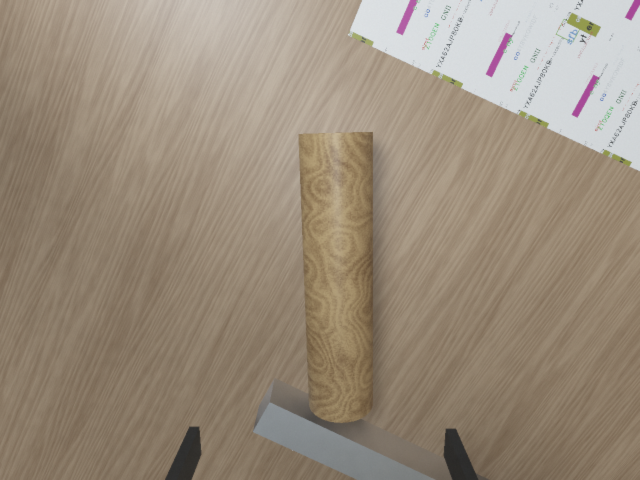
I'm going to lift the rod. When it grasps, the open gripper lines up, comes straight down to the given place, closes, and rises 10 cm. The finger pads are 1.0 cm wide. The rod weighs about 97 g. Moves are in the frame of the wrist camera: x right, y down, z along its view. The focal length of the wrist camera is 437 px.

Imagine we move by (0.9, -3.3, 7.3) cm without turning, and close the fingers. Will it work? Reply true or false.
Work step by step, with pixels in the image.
Open fingertips: (262, 299) and (419, 299)
Their height above the table: 4.5 cm
Way in: clear.
Between the pads: nothing. They close 0.8 cm short of it.
Answer: false

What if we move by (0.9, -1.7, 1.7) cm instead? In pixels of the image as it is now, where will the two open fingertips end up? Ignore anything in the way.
(240, 367) and (455, 368)

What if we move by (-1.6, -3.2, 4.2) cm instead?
(190, 312) and (374, 313)
